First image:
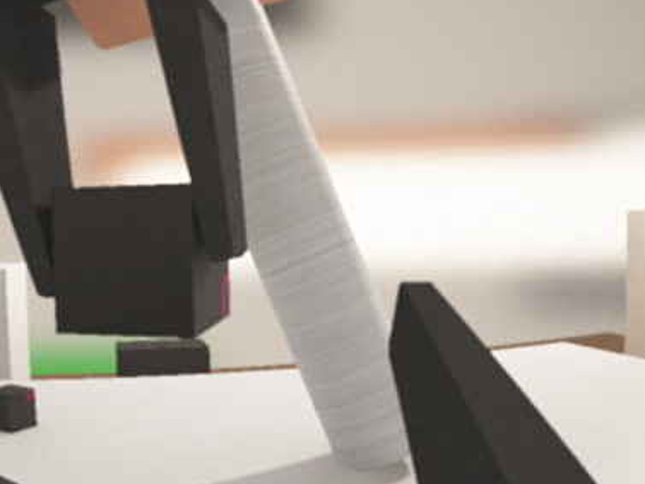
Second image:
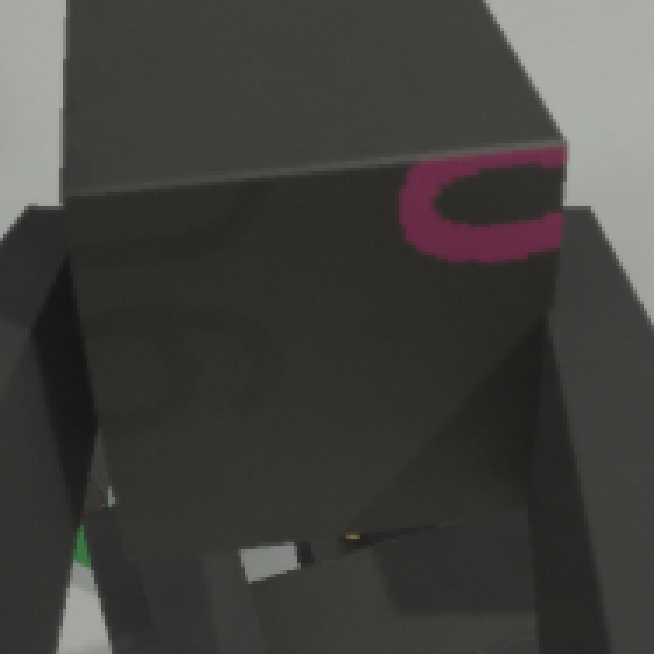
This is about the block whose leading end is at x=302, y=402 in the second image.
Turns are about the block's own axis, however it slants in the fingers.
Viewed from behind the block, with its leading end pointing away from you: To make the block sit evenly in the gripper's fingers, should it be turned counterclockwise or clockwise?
clockwise

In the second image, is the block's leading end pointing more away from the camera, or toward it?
away
